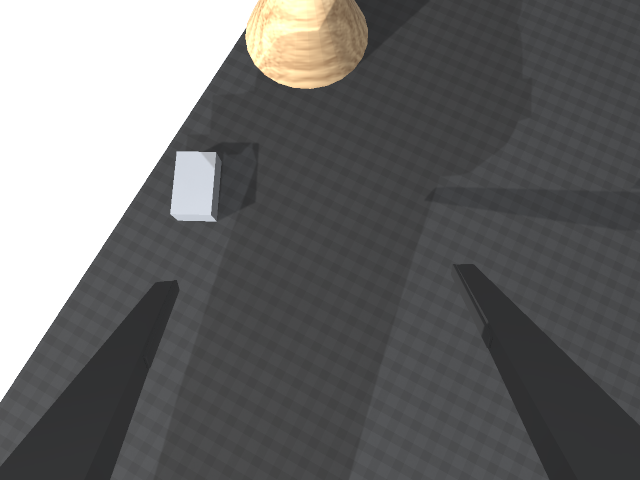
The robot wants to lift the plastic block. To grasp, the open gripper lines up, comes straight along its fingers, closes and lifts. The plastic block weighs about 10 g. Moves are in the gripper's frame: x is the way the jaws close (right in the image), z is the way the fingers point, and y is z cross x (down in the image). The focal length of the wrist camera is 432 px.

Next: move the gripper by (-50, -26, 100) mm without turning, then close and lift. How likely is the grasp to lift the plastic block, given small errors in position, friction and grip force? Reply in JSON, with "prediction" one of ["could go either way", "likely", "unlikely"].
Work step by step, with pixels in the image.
Open fingertips: (120, 140) and (313, 129)
Their height above the table: 20 mm
Way in: clear.
Between the pads: nothing. They close 7 mm to the side of it.
Answer: {"prediction": "unlikely"}

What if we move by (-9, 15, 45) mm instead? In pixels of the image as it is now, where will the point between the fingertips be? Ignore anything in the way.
(295, 246)

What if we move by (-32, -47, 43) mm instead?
(230, 129)

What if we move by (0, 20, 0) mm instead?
(317, 314)

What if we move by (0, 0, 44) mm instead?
(312, 221)

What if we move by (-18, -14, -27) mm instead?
(260, 294)

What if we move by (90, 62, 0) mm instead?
(512, 371)

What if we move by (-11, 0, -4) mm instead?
(286, 284)

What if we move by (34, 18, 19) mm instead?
(390, 279)
